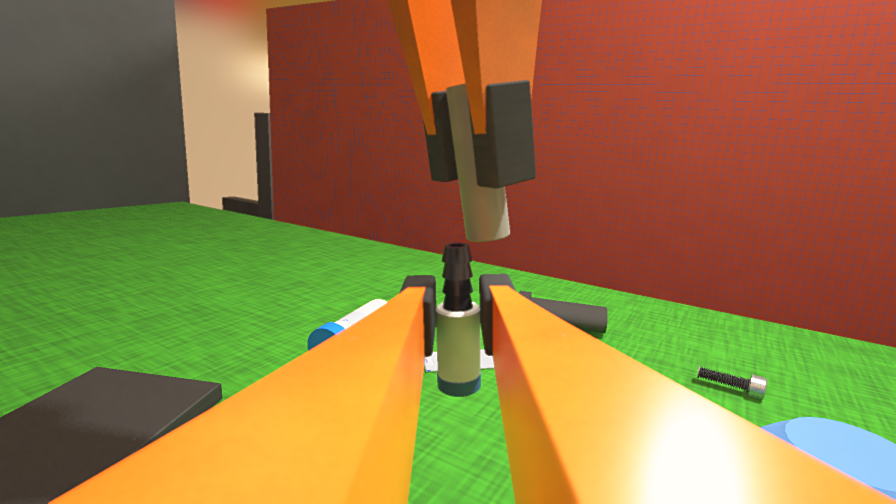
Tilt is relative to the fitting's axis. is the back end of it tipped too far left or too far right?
left
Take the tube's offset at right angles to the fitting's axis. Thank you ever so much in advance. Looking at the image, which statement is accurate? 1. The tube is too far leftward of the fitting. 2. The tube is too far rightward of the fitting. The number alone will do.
2
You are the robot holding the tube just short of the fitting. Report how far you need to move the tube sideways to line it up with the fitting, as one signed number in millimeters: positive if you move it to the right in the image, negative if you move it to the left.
-10 mm
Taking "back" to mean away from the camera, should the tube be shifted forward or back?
forward
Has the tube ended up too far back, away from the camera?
Yes
